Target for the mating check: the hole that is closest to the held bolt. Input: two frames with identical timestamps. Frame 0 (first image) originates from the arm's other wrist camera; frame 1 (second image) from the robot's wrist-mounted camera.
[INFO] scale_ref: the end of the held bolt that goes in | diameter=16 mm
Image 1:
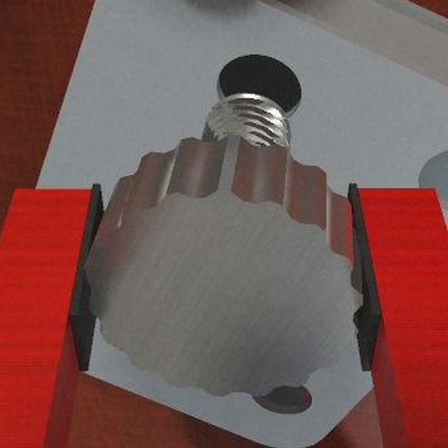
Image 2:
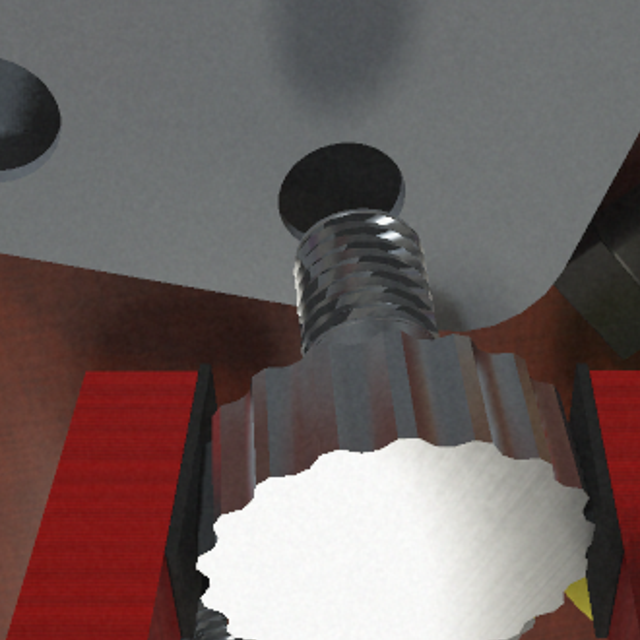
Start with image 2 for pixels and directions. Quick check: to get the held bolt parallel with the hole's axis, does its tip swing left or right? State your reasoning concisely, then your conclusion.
Tip at (358, 255)
30 mm back along its center line: (384, 447)
If it were straight, that would be at (409, 425)
The difference has a component of 30.0 px left
At about 9.68 px/mm, that's 30.0 / 9.68 = 3.1 mm
Its tail end leans asin(3.1 / 30) = 6° that way, so its tip points right
Answer: Left
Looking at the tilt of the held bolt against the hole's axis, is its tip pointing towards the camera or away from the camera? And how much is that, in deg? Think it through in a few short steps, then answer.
Tip at (358, 255)
30 mm back along its center line: (384, 447)
If it were straight, that would be at (409, 425)
The difference has a component of 14.8 px away from the camera
At about 6.71 px/mm, that's 14.8 / 6.71 = 2.2 mm
Its tail end leans asin(2.2 / 30) = 4° that way, so its tip points towards the camera
Answer: 4° towards
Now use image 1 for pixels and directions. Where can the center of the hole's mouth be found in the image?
(258, 91)
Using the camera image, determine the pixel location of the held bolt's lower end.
(248, 128)
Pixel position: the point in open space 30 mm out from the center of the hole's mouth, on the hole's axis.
(229, 194)
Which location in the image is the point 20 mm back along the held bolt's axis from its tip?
(237, 194)
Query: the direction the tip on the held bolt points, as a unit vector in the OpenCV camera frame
[0.11, -0.55, 0.83]
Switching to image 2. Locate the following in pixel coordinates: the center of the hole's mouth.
(342, 198)
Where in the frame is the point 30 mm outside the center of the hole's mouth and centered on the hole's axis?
(386, 347)
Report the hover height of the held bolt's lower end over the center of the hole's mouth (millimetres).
12.2
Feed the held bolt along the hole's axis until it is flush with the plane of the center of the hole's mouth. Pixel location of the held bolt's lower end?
(341, 200)
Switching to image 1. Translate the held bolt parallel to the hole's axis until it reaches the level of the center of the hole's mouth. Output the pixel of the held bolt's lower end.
(259, 90)
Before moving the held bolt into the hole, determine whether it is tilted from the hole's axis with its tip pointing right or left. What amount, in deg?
4° left
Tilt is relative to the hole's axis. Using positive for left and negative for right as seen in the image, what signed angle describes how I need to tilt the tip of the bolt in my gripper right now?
-4°
